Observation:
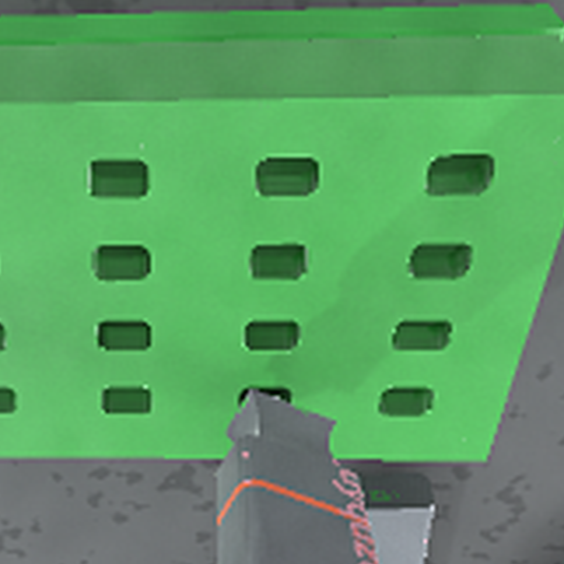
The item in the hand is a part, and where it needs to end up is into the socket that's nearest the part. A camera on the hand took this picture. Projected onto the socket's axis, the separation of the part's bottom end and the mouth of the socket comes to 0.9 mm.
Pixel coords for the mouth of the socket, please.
(265, 401)
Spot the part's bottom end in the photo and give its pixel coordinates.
(277, 404)
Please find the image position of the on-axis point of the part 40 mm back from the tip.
(298, 562)
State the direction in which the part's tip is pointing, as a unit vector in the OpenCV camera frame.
[0.07, -0.58, 0.81]
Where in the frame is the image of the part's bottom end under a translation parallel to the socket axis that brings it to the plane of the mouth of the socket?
(276, 400)
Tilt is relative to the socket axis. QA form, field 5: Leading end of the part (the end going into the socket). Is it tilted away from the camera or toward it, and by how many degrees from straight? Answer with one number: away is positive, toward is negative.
8°
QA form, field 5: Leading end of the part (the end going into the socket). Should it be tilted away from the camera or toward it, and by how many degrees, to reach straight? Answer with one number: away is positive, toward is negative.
-8°
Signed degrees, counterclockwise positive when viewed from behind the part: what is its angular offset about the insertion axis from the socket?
-23
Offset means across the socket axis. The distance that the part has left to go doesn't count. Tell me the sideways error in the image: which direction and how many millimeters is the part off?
Right, 2 mm
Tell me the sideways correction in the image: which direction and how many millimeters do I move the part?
Left, 2 mm
